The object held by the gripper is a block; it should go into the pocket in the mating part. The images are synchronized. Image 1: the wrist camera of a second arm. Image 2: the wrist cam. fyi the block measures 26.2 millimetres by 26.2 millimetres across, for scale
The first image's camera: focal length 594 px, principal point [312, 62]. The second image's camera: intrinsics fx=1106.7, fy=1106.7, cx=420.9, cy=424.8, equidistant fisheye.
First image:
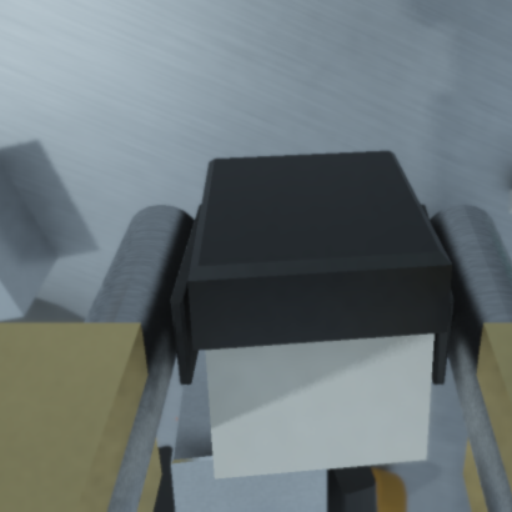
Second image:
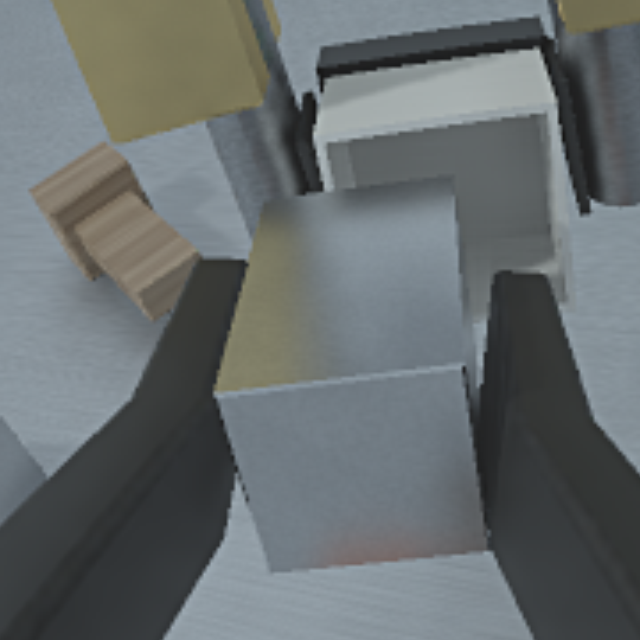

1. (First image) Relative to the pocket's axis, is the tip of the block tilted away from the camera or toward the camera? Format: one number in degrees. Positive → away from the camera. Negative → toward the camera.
0.0
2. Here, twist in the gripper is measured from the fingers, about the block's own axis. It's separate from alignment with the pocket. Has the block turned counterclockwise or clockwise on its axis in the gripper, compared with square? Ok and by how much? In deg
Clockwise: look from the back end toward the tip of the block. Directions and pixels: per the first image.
Counterclockwise, 11.3 degrees
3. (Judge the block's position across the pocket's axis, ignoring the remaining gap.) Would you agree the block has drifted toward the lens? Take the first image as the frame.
No
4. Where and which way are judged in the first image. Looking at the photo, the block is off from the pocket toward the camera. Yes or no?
No
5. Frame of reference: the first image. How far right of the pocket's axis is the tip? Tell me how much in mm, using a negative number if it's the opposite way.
-12
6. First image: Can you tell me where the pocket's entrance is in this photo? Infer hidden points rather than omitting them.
[312, 384]
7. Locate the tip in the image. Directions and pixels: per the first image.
[249, 391]
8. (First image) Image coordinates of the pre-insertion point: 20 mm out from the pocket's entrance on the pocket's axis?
[313, 467]
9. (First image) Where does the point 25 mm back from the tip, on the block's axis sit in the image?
[254, 491]
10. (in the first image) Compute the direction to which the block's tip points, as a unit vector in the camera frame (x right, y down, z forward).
[-0.01, -0.96, -0.28]
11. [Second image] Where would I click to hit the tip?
[373, 268]
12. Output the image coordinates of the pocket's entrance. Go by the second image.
[451, 225]
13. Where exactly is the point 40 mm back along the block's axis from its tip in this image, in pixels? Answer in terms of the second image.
[361, 441]
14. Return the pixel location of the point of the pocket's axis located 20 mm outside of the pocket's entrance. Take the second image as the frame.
[455, 296]
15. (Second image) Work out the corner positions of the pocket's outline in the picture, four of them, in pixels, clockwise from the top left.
[324, 143], [547, 112], [567, 303], [364, 330]
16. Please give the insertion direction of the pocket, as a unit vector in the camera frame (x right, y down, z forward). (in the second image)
[0.00, -0.60, 0.80]
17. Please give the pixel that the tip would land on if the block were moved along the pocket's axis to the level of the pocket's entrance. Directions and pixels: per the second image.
[373, 256]
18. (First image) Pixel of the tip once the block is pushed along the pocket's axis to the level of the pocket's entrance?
[248, 375]
